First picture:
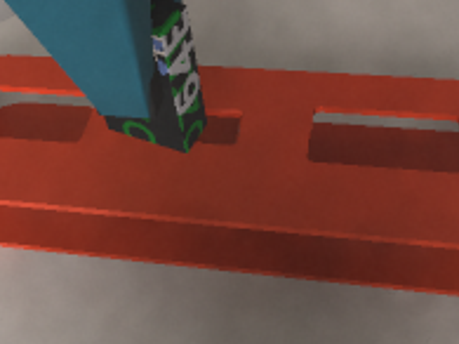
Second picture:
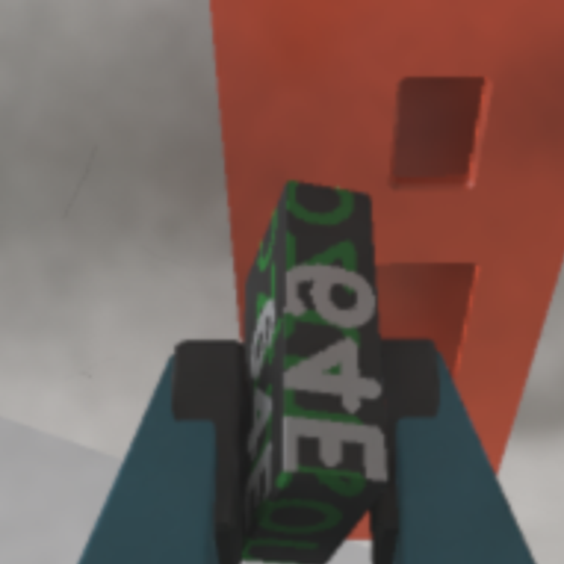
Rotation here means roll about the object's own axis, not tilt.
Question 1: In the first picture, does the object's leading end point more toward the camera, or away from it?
away
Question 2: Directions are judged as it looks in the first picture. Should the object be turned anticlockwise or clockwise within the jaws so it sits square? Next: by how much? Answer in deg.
anticlockwise, 16°
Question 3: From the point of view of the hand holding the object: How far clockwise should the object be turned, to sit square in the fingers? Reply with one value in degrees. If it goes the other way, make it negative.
-16
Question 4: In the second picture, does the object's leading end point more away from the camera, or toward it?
away
